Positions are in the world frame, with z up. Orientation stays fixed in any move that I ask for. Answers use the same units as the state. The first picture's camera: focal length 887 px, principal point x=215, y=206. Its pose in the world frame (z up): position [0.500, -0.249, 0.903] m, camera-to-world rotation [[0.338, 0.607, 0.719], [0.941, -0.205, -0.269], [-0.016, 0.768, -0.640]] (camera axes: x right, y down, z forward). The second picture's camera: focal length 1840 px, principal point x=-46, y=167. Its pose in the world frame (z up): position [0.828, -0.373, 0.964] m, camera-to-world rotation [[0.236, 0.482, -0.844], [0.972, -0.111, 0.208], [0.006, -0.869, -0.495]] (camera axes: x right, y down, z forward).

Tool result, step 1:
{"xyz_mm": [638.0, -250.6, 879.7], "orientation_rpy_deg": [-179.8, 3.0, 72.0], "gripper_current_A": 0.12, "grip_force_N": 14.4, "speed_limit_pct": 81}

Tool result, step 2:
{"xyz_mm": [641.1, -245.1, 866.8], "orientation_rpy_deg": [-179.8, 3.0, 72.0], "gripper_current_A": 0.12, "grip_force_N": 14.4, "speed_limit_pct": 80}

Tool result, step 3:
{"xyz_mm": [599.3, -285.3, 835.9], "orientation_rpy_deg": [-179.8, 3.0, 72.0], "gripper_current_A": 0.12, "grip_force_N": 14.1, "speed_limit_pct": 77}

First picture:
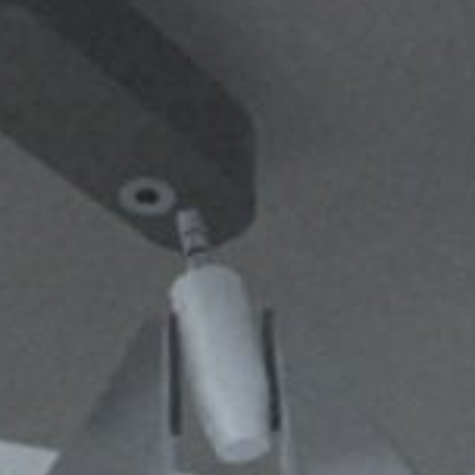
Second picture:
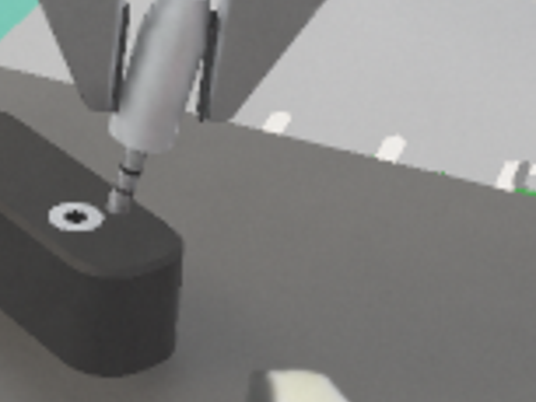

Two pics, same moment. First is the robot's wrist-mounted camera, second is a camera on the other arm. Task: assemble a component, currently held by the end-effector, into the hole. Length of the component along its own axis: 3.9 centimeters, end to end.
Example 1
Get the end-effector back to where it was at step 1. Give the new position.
[638.0, -250.6, 879.7]
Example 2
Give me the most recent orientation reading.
[-179.8, 3.0, 72.0]
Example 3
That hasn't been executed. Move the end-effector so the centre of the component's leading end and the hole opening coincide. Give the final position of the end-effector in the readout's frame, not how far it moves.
[595.8, -290.8, 833.7]
